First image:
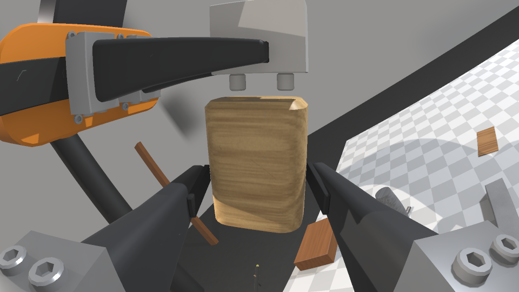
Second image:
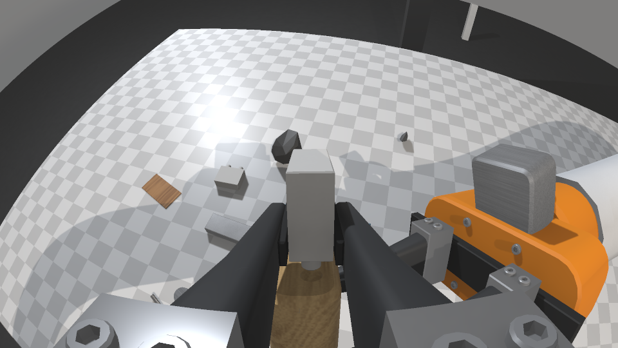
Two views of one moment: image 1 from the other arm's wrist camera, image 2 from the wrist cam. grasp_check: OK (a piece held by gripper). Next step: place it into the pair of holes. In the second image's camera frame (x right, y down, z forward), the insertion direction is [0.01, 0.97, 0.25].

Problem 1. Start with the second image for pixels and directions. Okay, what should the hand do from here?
It's lined up and straight, so push it straight in.

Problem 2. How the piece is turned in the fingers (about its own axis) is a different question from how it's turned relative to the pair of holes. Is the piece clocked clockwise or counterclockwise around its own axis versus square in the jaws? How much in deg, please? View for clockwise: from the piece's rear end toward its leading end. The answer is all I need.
0°
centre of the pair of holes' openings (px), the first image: (261, 99)
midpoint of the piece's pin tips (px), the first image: (261, 90)
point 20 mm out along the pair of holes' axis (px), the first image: (260, 43)
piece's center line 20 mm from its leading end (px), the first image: (259, 34)
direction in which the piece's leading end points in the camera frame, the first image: [0.02, 0.95, 0.30]
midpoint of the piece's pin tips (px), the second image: (311, 252)
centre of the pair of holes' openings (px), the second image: (311, 260)
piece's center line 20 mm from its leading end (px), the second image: (310, 195)
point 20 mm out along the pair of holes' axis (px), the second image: (310, 205)
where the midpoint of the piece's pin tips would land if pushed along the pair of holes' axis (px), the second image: (311, 260)
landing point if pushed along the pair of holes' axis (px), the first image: (261, 99)
